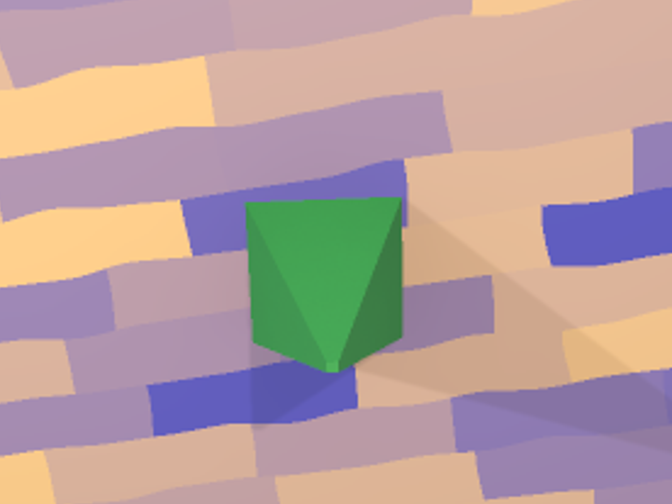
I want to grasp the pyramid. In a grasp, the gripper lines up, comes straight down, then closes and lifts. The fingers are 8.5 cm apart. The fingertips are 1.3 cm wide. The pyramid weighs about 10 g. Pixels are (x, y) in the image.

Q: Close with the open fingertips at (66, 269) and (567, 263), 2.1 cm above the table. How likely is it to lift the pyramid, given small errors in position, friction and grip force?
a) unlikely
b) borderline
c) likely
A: c
